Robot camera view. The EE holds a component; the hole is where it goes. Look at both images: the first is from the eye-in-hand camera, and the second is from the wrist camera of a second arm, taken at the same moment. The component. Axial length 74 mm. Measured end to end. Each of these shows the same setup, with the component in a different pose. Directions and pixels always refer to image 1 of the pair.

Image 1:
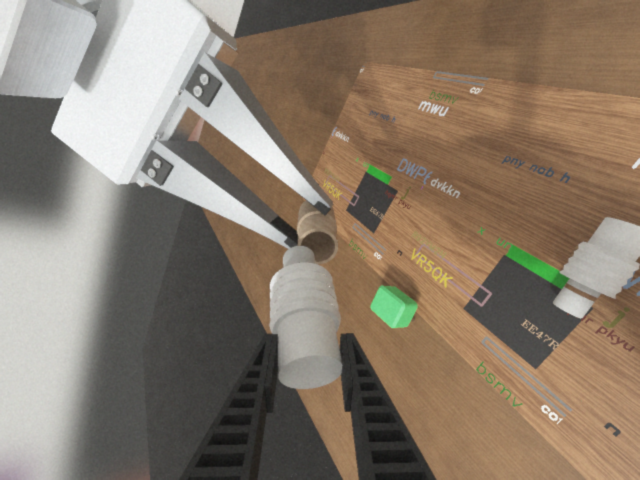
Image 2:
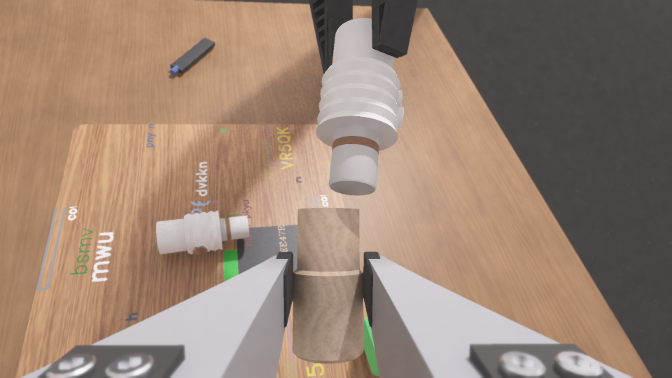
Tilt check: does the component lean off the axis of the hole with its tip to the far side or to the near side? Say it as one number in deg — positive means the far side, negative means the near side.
-11
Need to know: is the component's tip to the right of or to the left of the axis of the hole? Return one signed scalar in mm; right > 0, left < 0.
-12.1
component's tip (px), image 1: x=298, y=257
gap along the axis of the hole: 8.2 mm

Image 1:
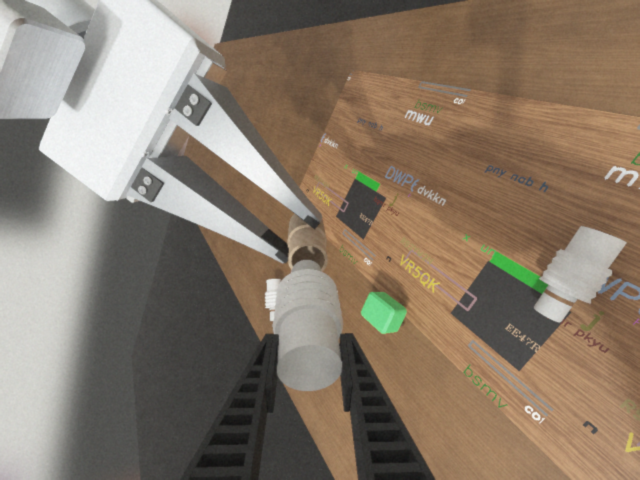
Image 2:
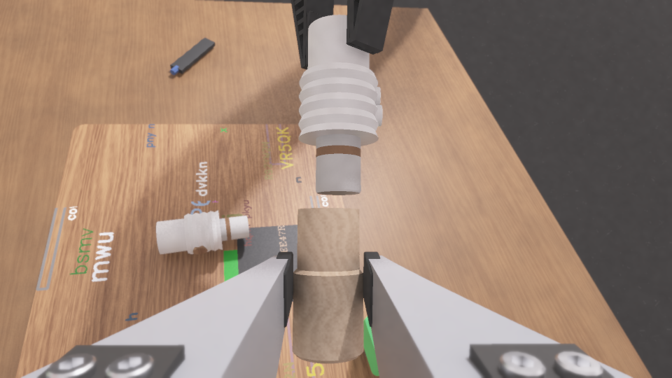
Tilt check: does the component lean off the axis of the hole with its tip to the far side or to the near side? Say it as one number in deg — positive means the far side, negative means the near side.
0
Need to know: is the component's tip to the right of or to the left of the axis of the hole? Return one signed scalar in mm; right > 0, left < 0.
-1.4
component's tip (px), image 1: x=306, y=272
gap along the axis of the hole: 7.2 mm

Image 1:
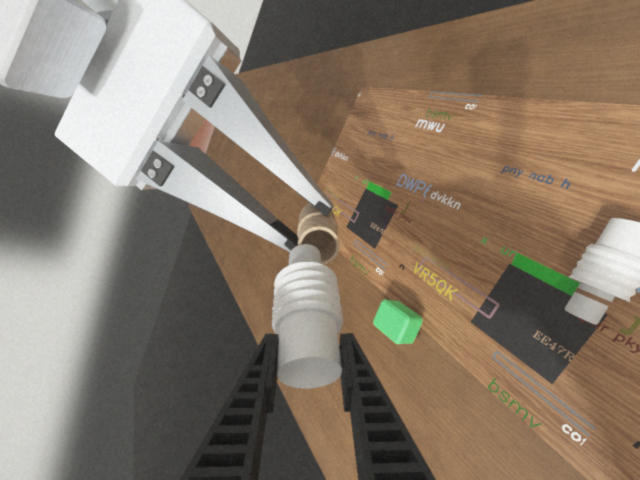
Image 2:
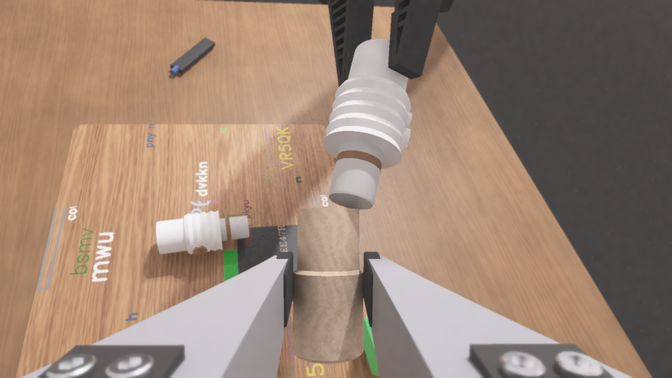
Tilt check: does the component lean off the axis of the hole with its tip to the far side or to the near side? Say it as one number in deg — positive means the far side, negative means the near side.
-18
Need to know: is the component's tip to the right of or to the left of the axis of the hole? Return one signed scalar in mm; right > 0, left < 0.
-8.7
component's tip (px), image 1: x=305, y=255
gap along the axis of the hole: 3.1 mm

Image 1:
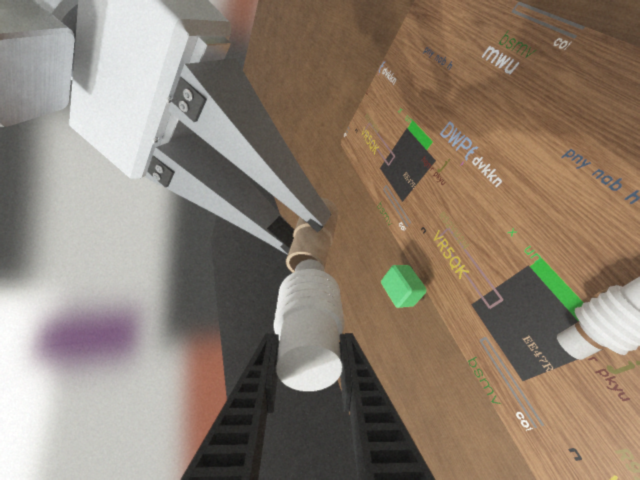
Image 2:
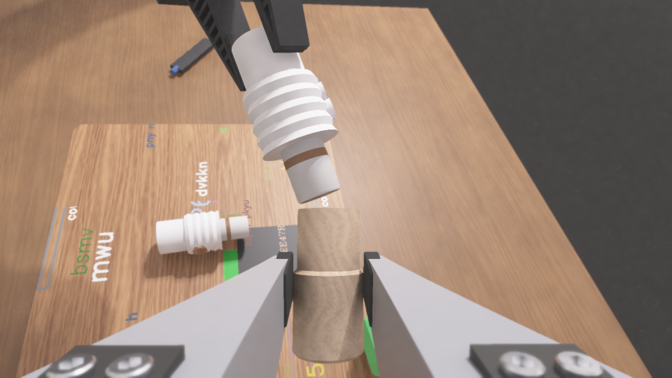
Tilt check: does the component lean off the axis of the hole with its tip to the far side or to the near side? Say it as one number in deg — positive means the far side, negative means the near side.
20
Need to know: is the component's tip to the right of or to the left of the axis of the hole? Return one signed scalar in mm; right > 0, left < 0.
4.1
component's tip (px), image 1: x=309, y=271
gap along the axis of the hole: 5.9 mm
